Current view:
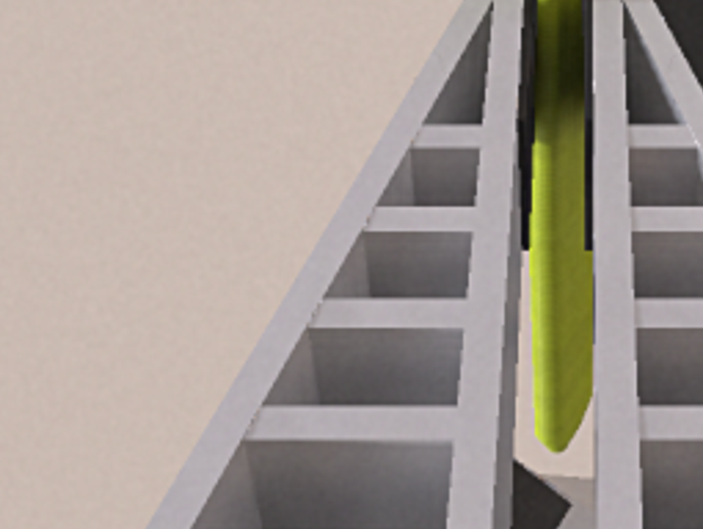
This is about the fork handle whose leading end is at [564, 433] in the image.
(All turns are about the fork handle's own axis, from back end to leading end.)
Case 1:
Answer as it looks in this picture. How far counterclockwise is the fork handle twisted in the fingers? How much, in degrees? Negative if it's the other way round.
-27
